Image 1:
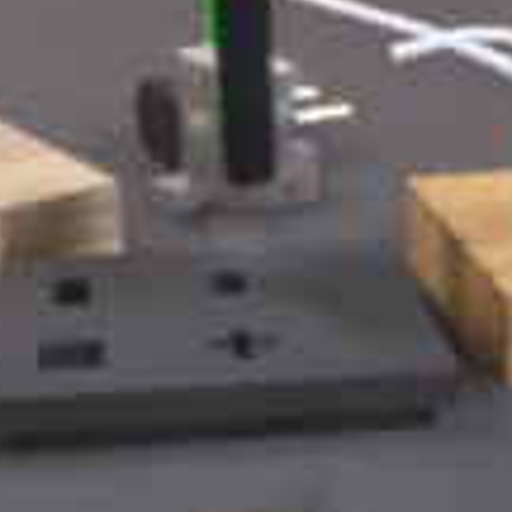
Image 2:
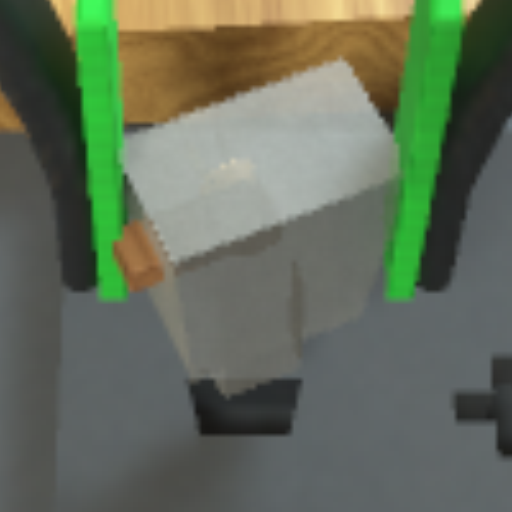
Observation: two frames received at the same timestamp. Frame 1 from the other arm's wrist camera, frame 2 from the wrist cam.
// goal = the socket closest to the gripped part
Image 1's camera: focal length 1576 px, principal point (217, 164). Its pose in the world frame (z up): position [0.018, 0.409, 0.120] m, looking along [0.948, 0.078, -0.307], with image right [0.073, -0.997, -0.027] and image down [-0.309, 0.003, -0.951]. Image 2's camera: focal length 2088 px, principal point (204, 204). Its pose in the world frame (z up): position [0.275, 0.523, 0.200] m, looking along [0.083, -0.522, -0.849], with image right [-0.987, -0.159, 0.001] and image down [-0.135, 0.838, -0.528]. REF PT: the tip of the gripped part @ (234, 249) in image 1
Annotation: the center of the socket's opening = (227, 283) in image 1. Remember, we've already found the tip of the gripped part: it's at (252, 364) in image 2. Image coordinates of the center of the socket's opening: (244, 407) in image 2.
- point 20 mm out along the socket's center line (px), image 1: (224, 178)
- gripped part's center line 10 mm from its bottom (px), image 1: (234, 196)
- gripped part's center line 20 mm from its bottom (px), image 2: (257, 254)
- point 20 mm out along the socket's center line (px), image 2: (248, 310)
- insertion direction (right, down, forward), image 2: [0.00, 0.53, 0.85]
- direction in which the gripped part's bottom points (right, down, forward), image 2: [0.00, 0.56, 0.83]
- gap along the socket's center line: 6.8 mm
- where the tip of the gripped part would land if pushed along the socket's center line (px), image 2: (251, 395)
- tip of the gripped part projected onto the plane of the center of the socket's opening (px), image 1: (234, 284)
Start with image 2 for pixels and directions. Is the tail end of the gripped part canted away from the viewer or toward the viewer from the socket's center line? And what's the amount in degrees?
2° away
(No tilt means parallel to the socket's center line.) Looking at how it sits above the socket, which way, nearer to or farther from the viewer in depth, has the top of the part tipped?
Away from the viewer
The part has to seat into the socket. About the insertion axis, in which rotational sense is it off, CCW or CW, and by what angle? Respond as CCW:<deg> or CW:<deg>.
CCW:24
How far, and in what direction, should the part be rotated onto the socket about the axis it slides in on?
24 degrees clockwise
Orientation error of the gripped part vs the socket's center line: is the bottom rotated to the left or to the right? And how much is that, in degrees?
0°
